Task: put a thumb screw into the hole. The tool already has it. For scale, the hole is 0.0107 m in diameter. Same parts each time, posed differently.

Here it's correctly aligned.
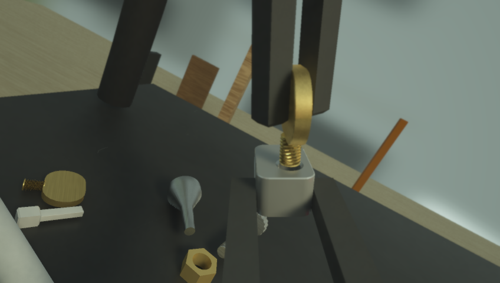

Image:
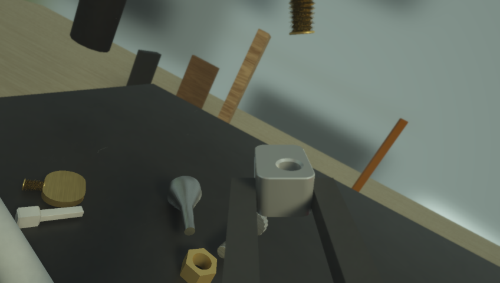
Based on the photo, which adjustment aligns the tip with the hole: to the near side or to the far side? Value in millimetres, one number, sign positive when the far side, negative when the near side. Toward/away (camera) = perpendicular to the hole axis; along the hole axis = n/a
3.5
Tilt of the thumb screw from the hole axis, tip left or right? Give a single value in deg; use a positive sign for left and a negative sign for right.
-4
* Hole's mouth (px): [289, 164]
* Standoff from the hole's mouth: 56.7 mm

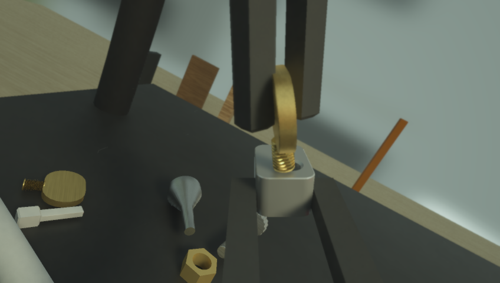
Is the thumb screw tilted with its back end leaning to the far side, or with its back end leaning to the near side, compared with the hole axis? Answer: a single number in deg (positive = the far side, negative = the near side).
-5
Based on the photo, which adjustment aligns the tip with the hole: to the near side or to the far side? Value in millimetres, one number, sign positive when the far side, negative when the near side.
5.8
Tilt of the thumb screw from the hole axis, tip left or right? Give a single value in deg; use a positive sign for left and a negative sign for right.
-5
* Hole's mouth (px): [289, 164]
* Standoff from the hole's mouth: 1.2 mm

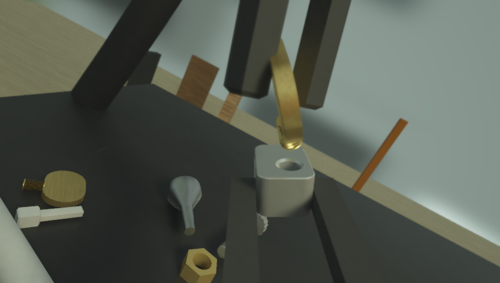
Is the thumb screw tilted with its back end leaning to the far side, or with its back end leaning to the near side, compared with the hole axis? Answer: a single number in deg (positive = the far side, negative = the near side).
-24
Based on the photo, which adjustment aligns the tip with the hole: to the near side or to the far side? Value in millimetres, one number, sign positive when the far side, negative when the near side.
2.1
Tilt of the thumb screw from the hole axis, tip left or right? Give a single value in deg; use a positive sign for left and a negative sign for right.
-9
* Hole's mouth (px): [289, 164]
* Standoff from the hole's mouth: 11.8 mm

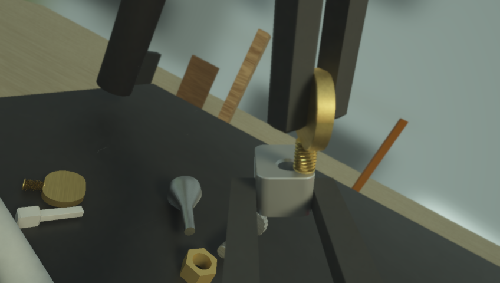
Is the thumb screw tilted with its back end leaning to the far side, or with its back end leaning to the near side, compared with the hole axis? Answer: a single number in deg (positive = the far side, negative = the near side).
2
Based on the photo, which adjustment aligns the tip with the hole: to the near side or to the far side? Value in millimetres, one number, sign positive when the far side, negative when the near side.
4.5
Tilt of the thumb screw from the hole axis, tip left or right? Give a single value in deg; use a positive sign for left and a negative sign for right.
1
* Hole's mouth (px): [289, 164]
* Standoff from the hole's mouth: 0.3 mm

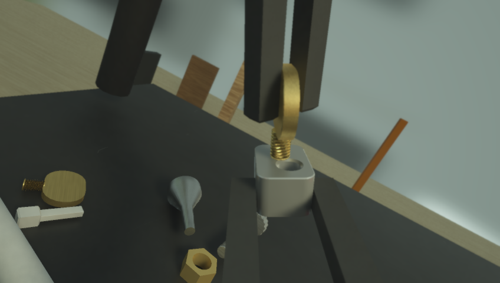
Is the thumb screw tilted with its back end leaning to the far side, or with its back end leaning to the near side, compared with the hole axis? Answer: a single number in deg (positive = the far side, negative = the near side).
-2
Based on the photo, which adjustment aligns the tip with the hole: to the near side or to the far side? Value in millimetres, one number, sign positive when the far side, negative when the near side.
-7.6
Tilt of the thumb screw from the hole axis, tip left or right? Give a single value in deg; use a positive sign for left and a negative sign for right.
1
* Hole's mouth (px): [289, 164]
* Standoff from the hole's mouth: 0.3 mm
